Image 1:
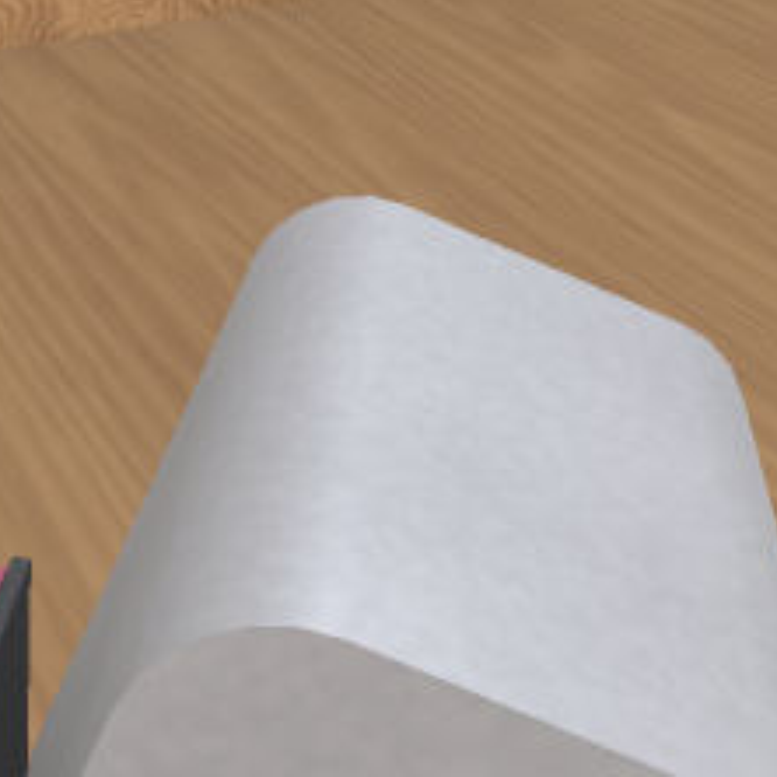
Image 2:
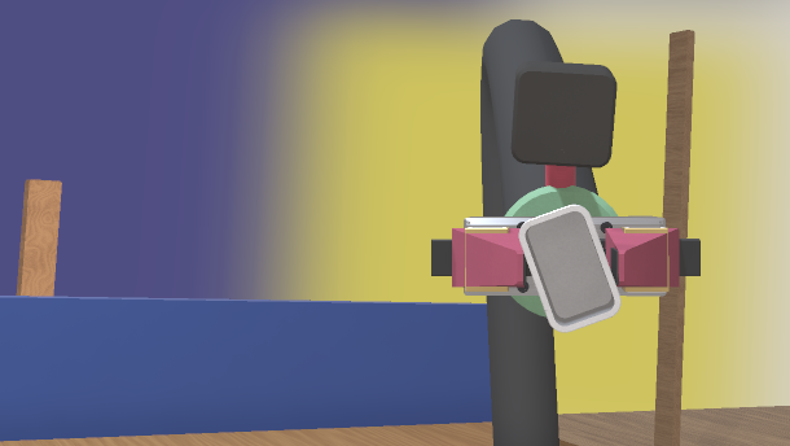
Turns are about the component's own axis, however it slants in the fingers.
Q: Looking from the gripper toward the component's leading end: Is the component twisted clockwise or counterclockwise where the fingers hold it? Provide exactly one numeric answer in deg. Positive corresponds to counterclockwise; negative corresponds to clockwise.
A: -19.7
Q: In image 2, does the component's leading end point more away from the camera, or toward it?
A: Toward
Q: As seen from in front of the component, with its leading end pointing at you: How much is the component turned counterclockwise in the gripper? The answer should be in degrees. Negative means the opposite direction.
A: 19.7
